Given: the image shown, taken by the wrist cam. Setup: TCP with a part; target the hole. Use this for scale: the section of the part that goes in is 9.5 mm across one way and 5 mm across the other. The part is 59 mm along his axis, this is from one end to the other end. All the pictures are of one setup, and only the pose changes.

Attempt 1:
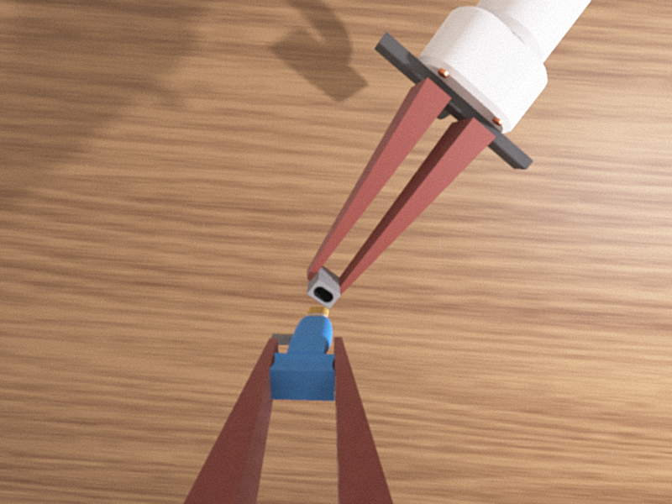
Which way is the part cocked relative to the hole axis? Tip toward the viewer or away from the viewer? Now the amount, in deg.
Away, 3 degrees
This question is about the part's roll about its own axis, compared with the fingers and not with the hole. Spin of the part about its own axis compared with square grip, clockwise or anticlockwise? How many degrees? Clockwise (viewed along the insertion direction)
0 degrees
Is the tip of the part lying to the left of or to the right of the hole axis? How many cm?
Left, 0.2 cm
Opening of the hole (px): (323, 294)
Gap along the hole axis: 1.1 cm

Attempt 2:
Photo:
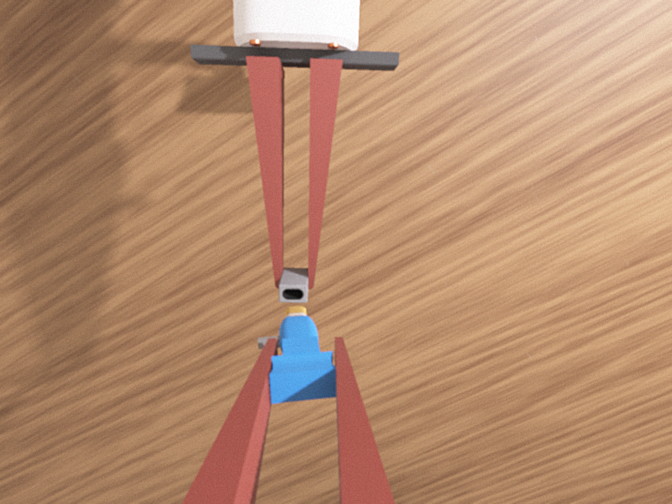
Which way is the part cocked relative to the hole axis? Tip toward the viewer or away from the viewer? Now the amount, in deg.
Away, 5 degrees
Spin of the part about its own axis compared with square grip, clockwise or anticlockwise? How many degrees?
0 degrees
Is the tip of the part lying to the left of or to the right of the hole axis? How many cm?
Right, 0.2 cm
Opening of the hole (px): (293, 294)
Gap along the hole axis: 1.4 cm

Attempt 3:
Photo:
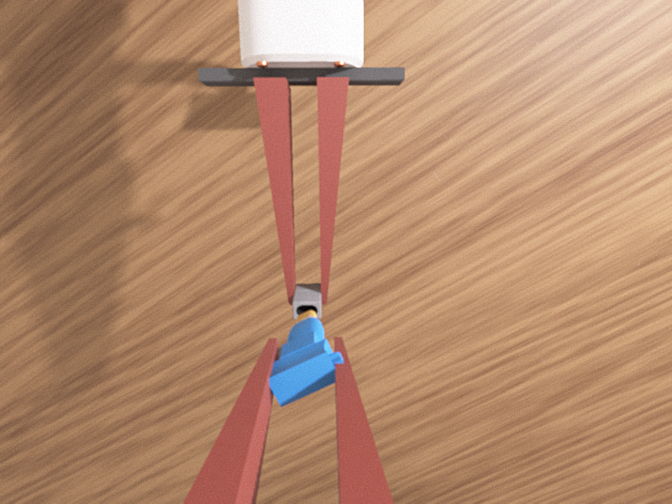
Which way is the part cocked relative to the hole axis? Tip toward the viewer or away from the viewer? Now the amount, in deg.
Away, 8 degrees
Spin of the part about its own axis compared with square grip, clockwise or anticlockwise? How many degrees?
Anticlockwise, 24 degrees
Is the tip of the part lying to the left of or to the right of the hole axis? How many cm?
0.0 cm
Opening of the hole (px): (306, 310)
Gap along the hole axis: 1.2 cm

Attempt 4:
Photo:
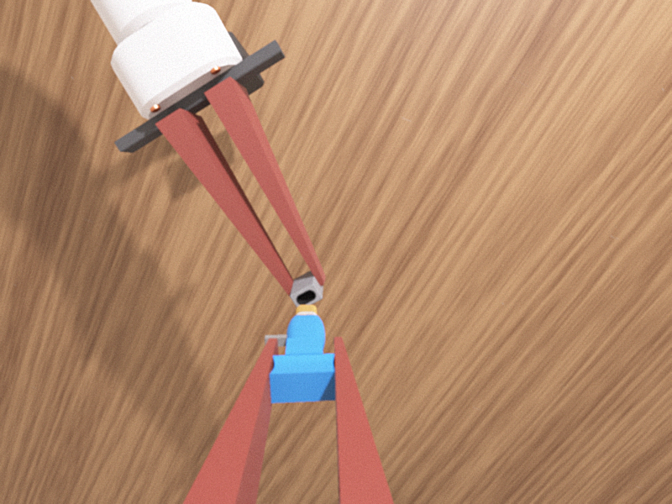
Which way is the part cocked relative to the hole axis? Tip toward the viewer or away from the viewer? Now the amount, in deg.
Away, 1 degree
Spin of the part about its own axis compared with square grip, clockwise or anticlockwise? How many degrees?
0 degrees
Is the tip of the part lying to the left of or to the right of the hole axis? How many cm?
Right, 0.1 cm
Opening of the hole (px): (306, 297)
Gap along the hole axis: 1.7 cm

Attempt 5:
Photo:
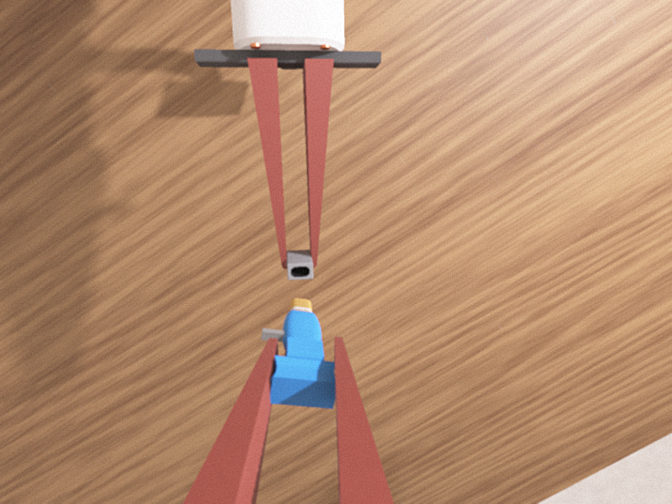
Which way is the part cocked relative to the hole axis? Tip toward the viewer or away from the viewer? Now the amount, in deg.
Toward, 4 degrees
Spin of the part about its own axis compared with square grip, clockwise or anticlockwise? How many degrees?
Clockwise, 12 degrees
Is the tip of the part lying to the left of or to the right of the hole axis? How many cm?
Left, 0.2 cm
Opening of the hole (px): (300, 271)
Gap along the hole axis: 3.7 cm

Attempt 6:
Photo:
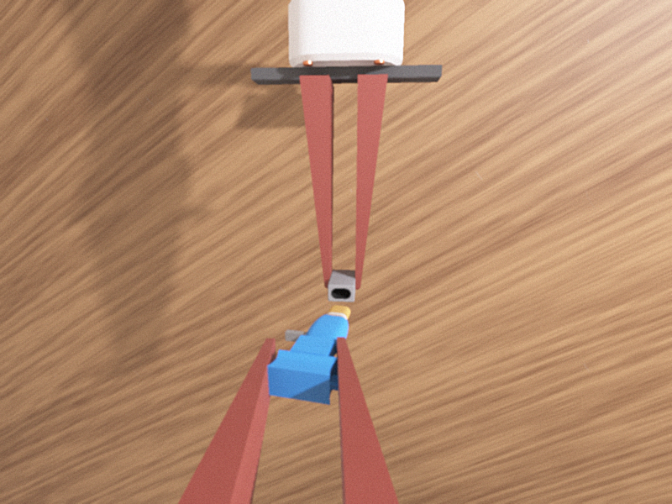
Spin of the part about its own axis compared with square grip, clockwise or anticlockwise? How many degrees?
0 degrees
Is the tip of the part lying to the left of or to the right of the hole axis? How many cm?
Right, 0.1 cm
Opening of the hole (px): (341, 293)
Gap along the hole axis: 2.7 cm

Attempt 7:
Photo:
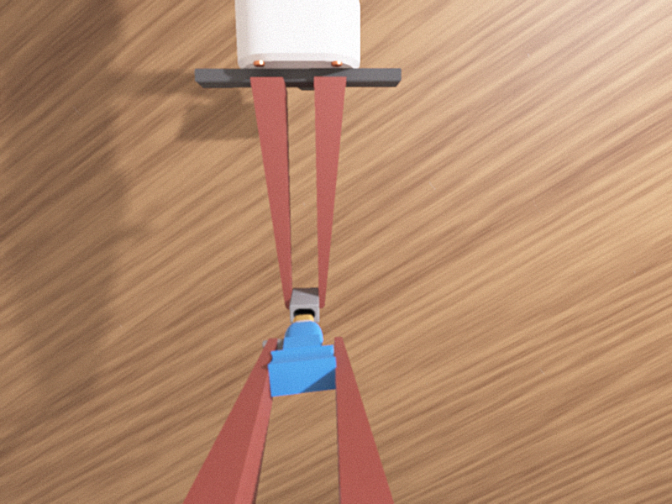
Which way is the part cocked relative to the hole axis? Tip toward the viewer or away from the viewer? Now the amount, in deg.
Away, 8 degrees
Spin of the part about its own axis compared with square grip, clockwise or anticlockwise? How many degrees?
Anticlockwise, 4 degrees
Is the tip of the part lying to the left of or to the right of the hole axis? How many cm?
0.0 cm
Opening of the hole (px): (304, 314)
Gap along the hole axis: 0.6 cm

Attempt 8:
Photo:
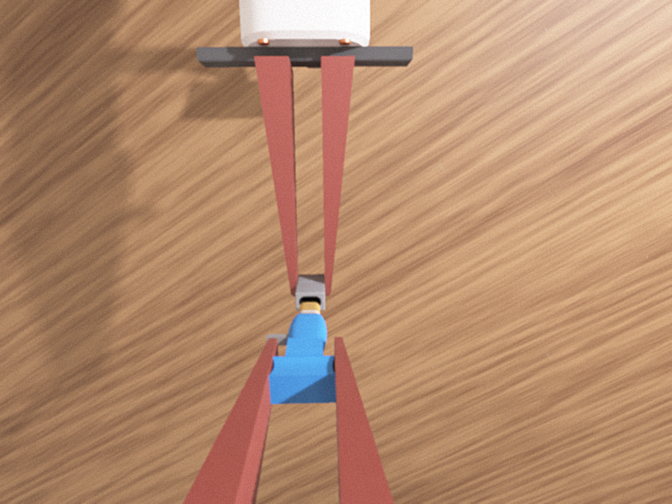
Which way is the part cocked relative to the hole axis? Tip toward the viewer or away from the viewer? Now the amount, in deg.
0 degrees
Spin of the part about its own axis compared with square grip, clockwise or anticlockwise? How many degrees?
0 degrees
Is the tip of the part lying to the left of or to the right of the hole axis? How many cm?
0.0 cm
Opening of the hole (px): (310, 302)
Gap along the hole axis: 0.5 cm
